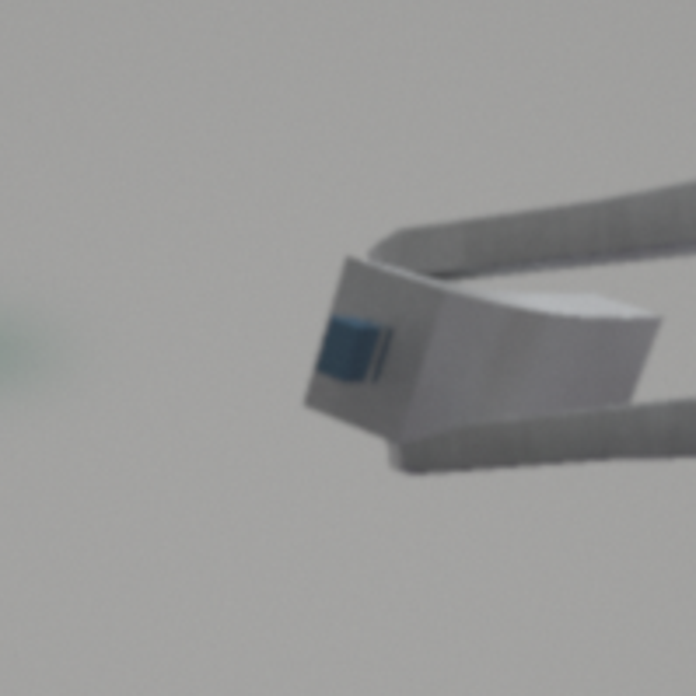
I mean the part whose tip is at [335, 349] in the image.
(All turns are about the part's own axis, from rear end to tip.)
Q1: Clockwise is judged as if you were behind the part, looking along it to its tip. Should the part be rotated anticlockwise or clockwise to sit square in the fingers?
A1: clockwise
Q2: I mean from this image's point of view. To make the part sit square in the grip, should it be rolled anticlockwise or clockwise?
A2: anticlockwise
